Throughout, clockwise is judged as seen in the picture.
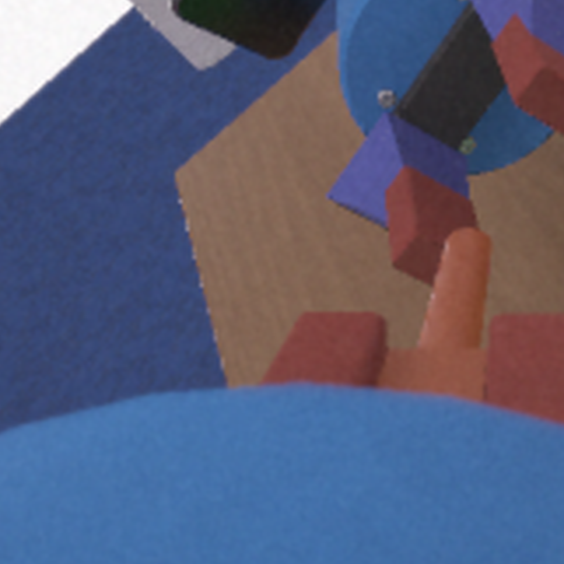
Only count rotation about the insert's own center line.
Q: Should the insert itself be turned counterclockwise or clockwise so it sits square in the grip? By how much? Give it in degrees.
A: Clockwise, 1 degree
